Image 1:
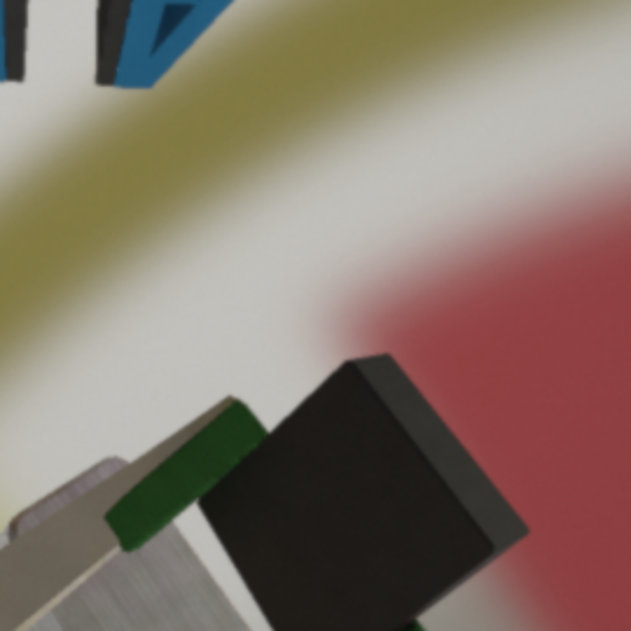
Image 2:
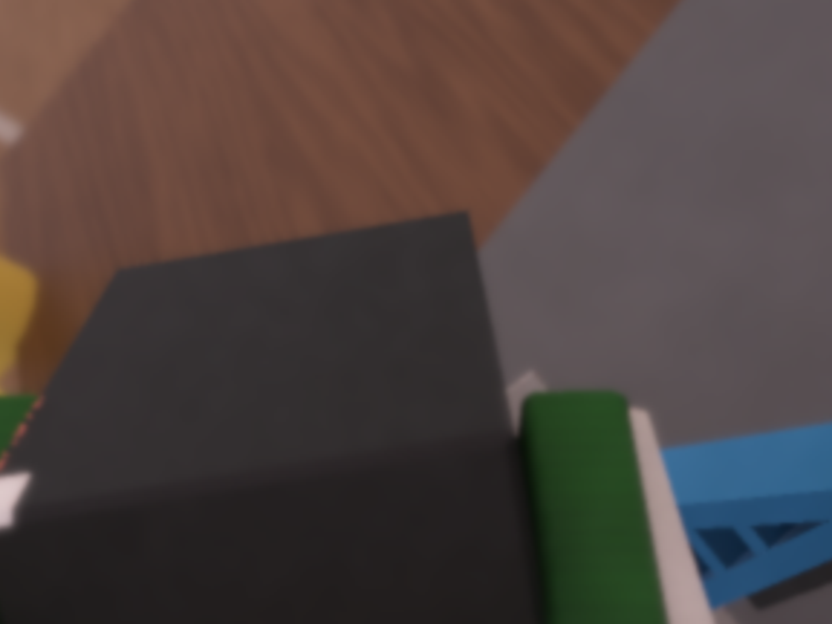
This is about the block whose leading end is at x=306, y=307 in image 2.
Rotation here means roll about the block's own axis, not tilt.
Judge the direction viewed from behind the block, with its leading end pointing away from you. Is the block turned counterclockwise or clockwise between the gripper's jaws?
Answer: Counterclockwise

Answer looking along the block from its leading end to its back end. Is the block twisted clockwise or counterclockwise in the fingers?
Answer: Clockwise

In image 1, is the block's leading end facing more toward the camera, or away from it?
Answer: Toward

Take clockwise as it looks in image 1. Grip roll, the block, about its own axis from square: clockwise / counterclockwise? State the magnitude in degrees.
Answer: Clockwise, 10 deg

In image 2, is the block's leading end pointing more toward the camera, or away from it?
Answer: Away

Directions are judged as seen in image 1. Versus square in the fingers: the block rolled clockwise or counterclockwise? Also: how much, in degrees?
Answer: Clockwise, 10 deg
